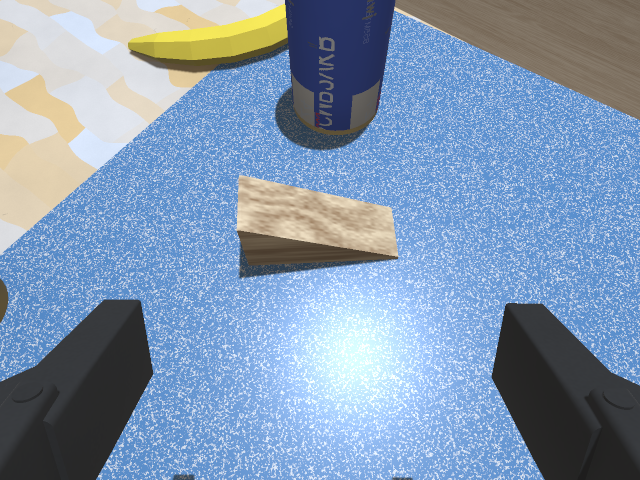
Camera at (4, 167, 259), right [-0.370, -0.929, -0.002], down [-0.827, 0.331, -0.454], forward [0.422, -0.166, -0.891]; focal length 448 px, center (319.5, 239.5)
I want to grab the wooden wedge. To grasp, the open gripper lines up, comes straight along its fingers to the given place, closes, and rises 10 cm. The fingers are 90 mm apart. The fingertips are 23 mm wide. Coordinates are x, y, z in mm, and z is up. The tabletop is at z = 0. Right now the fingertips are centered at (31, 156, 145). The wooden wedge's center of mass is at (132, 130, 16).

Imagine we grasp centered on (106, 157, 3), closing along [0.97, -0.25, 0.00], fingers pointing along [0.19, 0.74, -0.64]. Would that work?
No.
